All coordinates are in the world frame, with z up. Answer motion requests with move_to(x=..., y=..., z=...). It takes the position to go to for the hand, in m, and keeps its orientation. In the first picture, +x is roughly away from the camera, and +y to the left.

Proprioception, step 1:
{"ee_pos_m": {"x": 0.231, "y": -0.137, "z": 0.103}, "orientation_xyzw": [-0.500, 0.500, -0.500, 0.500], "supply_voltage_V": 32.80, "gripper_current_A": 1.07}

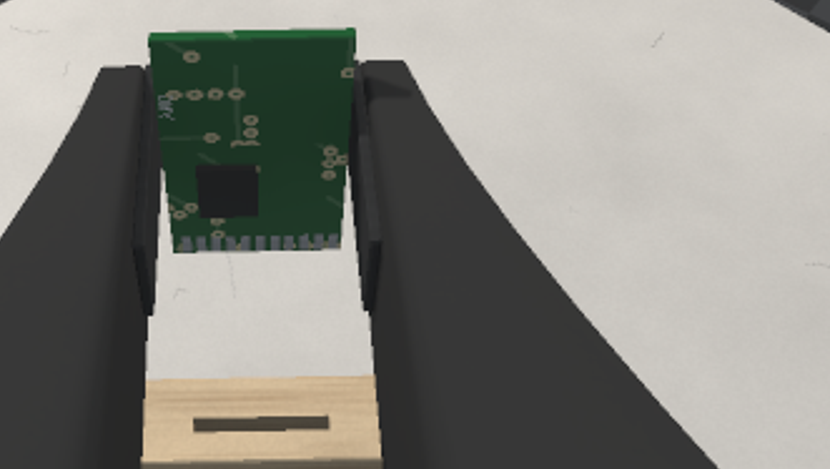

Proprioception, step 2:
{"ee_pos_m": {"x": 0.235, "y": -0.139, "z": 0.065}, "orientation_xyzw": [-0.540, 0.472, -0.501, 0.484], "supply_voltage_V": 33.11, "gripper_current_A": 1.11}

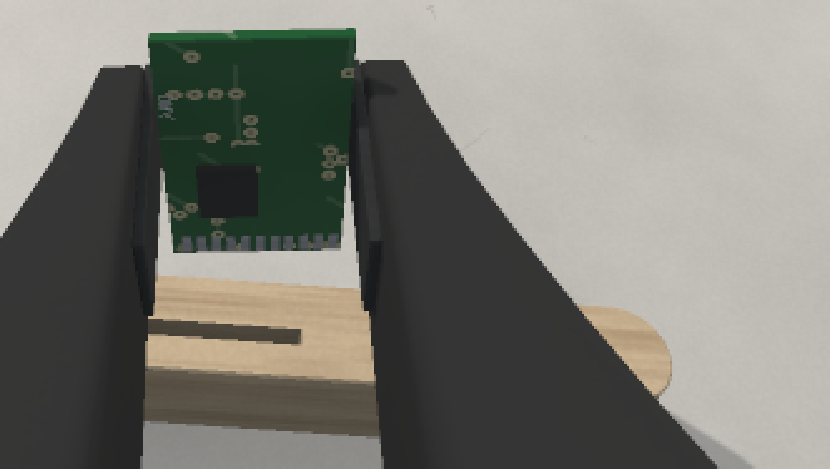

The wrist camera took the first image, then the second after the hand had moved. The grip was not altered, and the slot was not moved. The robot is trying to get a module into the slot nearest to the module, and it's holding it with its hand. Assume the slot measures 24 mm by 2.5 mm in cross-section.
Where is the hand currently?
{"x": 0.235, "y": -0.139, "z": 0.065}
